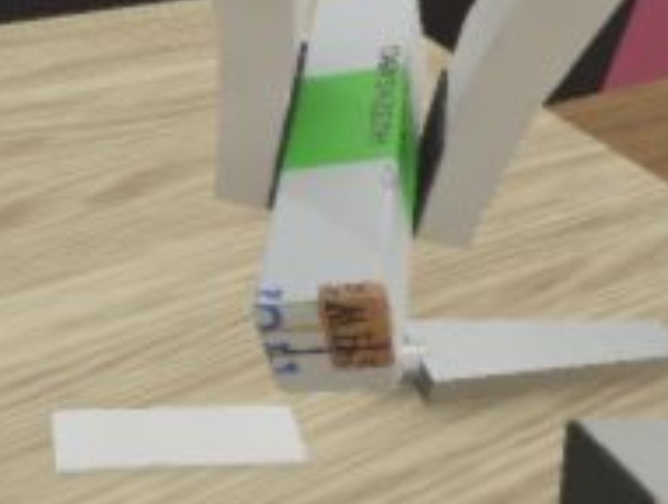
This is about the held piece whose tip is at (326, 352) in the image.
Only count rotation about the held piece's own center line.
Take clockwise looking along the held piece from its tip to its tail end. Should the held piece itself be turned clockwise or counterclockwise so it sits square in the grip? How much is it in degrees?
Clockwise, 22°
